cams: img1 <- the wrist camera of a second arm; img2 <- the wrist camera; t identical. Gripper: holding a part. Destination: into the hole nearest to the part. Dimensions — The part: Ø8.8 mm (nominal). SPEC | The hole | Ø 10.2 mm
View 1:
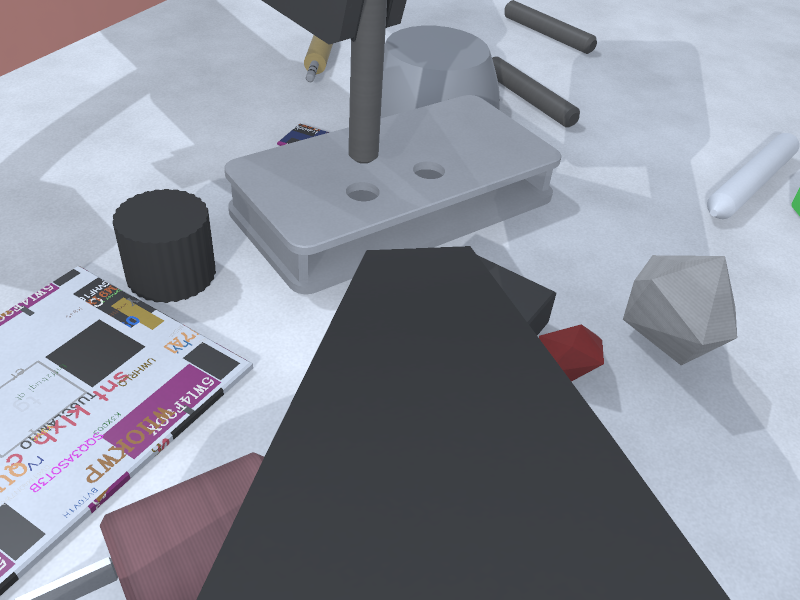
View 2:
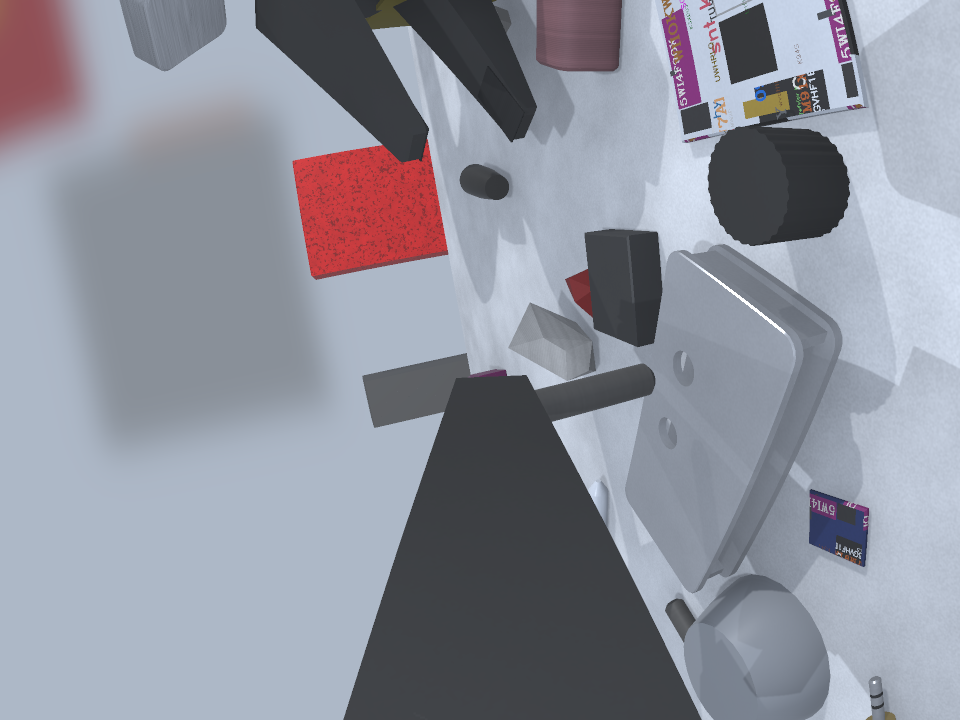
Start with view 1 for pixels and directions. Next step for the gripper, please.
It's lined up and straight, so slide it straight in.
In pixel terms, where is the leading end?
(363,158)
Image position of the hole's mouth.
(362,191)
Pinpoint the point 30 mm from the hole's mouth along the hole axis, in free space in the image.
(366,100)
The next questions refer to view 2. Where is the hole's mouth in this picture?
(683,368)
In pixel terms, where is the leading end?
(649,378)
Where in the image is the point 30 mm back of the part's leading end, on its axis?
(548,404)
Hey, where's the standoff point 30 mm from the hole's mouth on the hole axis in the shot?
(588,393)
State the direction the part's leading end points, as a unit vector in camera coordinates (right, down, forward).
[0.95, -0.21, 0.23]
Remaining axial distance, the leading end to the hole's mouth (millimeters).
11.4 mm
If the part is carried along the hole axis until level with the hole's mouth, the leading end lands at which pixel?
(683,368)
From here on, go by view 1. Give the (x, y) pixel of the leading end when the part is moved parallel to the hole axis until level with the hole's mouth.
(362,191)
